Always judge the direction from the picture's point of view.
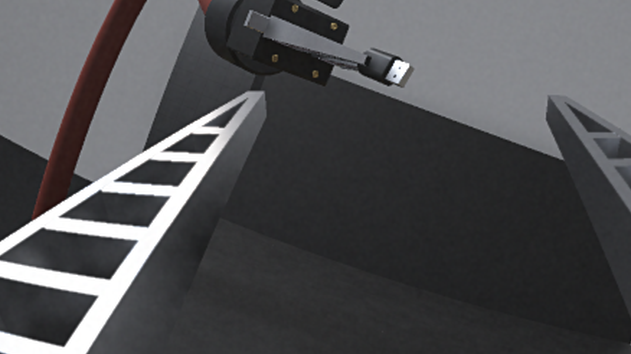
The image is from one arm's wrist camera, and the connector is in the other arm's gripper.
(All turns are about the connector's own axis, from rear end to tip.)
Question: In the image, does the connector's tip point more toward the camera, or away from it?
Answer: toward

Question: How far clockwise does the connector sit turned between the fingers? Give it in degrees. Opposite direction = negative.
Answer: 11
